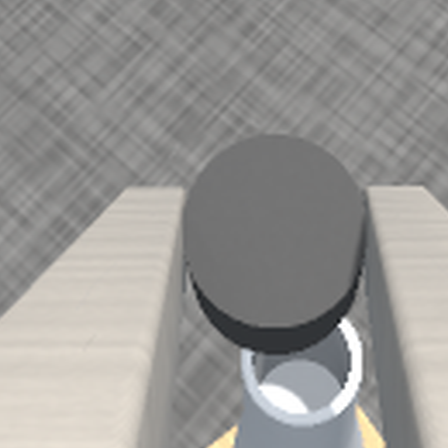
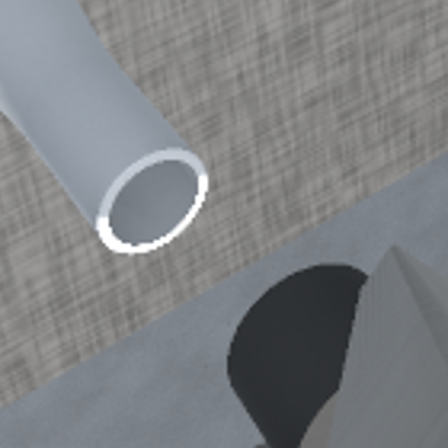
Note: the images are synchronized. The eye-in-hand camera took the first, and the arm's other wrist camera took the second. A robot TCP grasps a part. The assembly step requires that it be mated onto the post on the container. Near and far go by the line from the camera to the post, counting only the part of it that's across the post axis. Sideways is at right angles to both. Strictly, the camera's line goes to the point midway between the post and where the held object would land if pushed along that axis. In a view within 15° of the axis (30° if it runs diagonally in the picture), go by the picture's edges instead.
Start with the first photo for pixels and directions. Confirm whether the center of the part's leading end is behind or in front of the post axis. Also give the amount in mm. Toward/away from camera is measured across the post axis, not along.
Behind, 1.1 mm
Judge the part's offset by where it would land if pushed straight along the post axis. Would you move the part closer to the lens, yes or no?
Yes
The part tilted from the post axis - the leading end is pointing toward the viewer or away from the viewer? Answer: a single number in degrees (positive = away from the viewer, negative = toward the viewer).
8
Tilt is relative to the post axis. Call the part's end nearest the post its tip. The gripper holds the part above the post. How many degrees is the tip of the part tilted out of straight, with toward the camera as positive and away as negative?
-8°
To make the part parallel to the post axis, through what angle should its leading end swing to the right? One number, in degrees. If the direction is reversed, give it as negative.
0
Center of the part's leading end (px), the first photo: (275,262)
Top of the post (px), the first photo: (301,359)
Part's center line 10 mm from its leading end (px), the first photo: (274,237)
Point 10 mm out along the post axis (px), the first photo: (303,326)
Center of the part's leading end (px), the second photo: (304,336)
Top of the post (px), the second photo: (154,203)
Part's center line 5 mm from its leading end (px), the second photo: (331,372)
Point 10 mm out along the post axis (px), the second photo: (205,265)
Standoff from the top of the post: 23.1 mm
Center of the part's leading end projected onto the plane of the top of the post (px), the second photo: (177,184)
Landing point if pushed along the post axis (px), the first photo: (276,346)
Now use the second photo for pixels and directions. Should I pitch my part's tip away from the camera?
No.
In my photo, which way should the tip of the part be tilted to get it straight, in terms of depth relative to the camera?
Toward the camera
